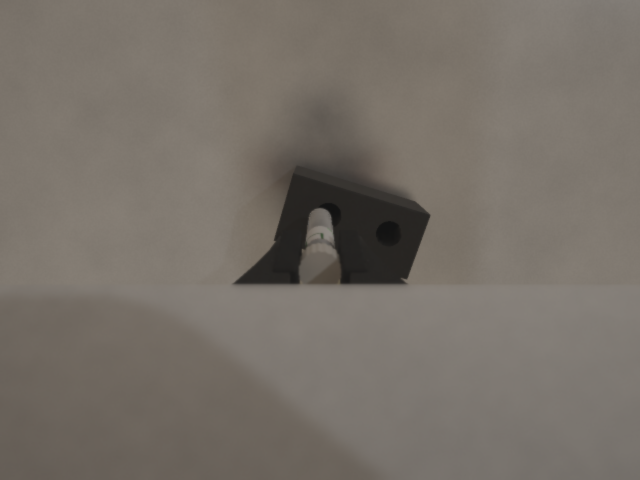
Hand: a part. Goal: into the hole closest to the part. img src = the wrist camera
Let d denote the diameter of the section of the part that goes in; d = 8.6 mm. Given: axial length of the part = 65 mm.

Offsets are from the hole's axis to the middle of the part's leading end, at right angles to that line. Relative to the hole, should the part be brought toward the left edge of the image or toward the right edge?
It should be brought toward the right edge.
